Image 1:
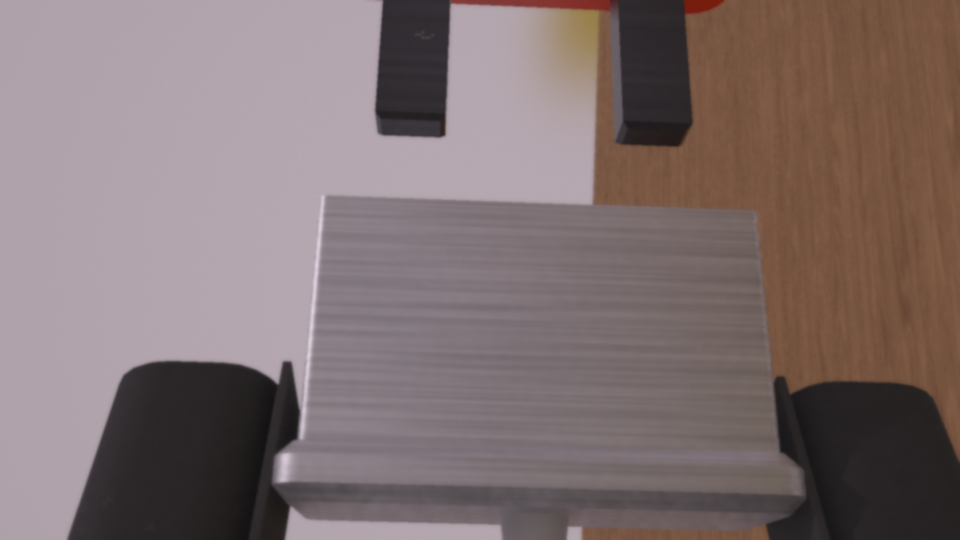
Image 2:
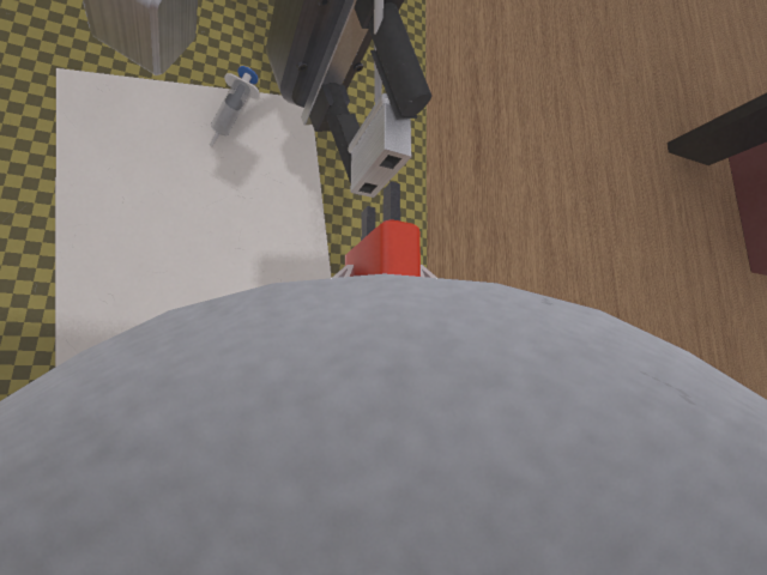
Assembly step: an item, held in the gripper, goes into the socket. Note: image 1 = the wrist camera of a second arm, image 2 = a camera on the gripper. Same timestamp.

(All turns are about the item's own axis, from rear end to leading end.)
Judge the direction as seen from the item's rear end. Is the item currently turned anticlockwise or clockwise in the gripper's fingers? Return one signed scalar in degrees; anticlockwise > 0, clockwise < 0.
-25
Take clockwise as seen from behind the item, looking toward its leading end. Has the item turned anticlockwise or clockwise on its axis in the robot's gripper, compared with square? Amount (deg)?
25° clockwise
